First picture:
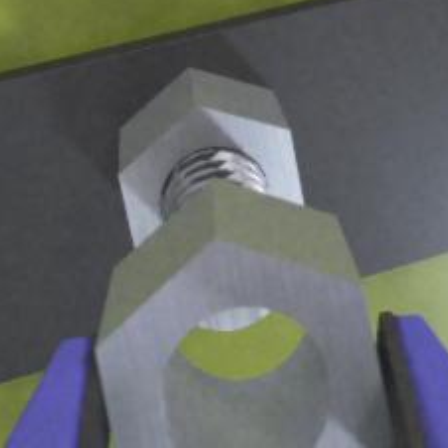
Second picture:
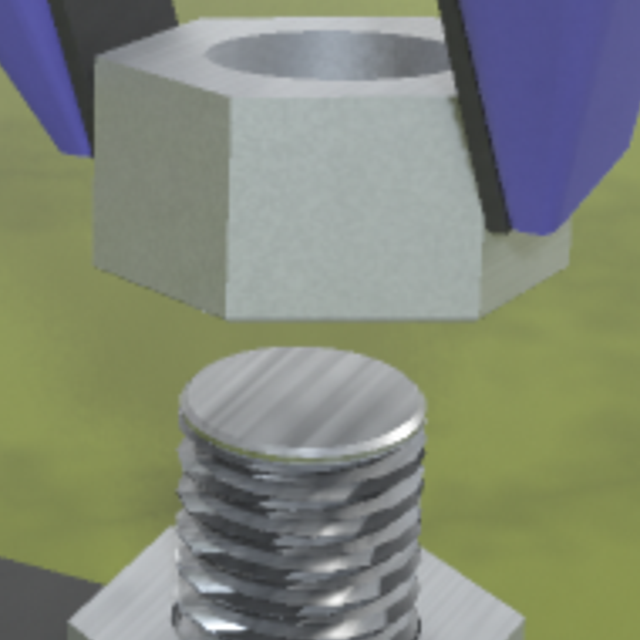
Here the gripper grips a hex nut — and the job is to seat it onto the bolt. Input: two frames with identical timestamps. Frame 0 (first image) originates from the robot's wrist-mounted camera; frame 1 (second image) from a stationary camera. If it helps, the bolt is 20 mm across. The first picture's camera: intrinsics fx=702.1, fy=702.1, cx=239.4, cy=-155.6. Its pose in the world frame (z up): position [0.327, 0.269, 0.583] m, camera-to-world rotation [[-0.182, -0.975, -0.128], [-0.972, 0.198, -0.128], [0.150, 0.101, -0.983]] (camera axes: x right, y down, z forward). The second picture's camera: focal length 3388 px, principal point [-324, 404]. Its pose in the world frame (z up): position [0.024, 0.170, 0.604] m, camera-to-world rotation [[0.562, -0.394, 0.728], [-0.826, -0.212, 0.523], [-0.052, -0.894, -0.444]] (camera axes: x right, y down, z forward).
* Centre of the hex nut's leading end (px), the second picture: [329, 268]
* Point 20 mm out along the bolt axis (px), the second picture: [310, 162]
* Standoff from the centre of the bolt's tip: 9.9 mm
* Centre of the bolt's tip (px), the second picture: [302, 395]
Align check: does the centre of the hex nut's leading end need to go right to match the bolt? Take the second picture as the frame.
No
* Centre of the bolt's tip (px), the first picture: [230, 276]
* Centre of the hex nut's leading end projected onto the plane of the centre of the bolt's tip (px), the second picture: [324, 381]
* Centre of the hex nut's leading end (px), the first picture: [238, 305]
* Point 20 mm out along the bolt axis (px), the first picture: [251, 387]
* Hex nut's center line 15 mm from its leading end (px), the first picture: [245, 383]
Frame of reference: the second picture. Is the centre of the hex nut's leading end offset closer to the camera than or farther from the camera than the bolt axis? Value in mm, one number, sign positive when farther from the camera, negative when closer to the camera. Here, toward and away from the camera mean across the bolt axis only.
2.7
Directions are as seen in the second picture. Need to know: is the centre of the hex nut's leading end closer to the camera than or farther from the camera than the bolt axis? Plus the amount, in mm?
Farther, 2.7 mm
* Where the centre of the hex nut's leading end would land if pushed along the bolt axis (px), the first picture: [229, 258]
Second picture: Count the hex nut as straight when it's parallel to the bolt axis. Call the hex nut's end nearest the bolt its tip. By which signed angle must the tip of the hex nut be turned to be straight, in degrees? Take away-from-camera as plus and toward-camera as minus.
+10°
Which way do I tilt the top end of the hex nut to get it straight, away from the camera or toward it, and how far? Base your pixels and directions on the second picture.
Toward the camera, 10 degrees
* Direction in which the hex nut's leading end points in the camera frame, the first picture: [-0.05, 0.04, 1.00]
